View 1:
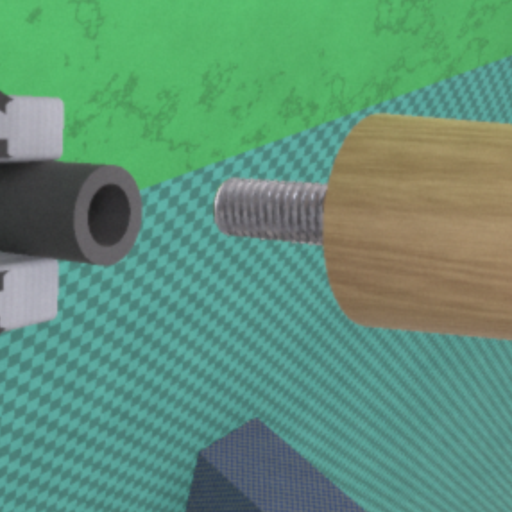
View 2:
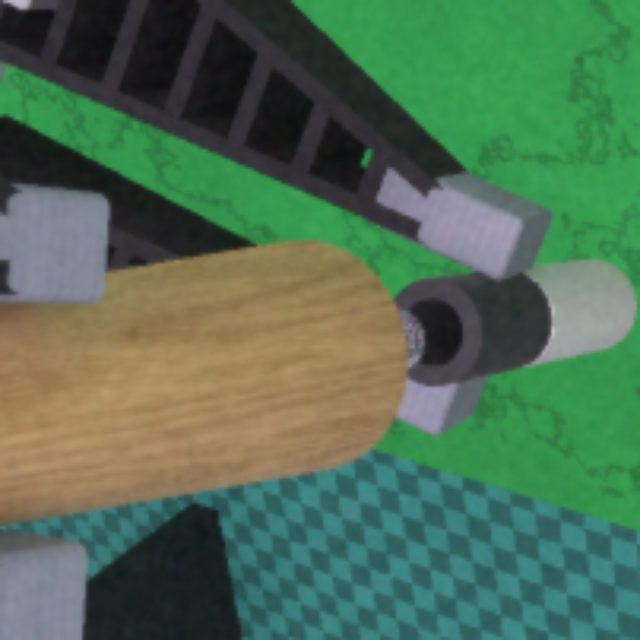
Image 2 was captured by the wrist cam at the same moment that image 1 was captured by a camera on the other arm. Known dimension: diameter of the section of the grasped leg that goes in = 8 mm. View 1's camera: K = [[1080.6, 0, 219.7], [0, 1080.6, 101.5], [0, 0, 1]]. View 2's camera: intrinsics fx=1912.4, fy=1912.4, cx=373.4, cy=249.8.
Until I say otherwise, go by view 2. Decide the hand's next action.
Move the grasped leg 4.4 mm away from the camera. Then push it straight in.
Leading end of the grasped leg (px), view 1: [228, 206]
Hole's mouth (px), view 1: [109, 215]
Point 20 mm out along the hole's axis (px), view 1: [223, 226]
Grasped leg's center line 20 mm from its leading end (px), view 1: [359, 217]
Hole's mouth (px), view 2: [432, 332]
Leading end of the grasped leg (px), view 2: [397, 339]
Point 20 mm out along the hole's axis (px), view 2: [359, 345]
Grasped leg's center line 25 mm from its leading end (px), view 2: [293, 357]
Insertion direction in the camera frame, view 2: [0.47, -0.04, 0.88]
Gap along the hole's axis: 18.2 mm
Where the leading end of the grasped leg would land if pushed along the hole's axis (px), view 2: [462, 328]
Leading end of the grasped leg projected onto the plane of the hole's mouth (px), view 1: [127, 197]
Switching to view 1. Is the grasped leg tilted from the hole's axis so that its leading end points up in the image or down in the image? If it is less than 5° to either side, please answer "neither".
neither
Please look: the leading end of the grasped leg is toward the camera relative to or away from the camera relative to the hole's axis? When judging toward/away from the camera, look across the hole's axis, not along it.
Away
